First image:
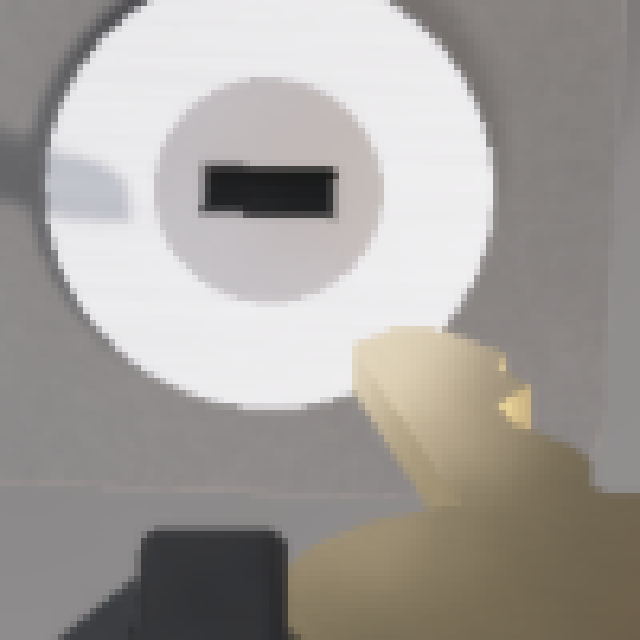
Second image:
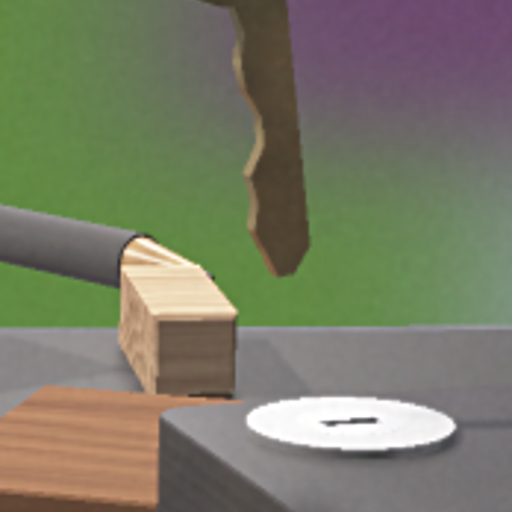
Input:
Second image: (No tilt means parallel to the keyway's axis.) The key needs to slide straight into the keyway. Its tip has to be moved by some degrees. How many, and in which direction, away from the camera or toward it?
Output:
4 degrees, toward the camera.
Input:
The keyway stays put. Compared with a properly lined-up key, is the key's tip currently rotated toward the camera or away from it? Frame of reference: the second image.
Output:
The tip is rotated 4° away from the camera.
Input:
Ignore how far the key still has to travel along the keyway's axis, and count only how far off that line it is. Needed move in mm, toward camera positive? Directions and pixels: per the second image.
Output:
1 mm
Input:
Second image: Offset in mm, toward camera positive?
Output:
-1 mm
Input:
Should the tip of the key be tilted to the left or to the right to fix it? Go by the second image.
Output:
The tip should be tilted to the left.
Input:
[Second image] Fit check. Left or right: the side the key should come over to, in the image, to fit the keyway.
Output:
Right
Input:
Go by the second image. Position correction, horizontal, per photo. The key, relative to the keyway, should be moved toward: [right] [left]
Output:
Right
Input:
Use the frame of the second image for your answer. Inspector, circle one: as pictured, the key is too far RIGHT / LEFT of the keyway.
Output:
Left
